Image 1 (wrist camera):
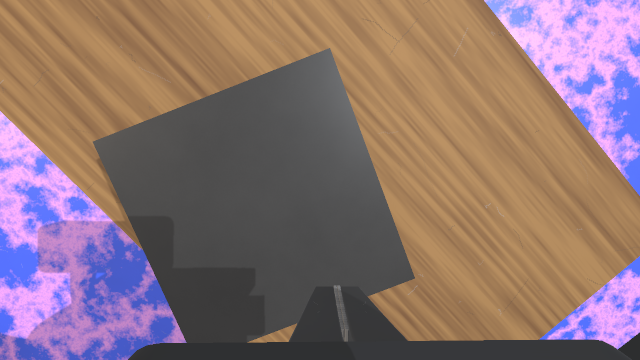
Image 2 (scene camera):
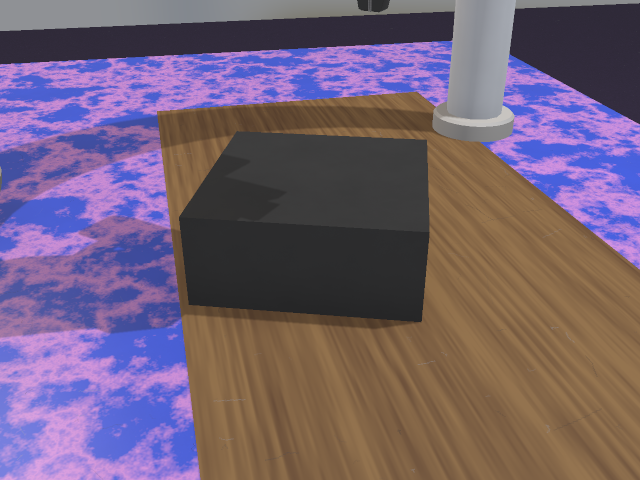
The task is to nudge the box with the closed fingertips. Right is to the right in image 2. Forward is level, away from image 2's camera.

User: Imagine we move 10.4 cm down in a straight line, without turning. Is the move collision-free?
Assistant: Yes.
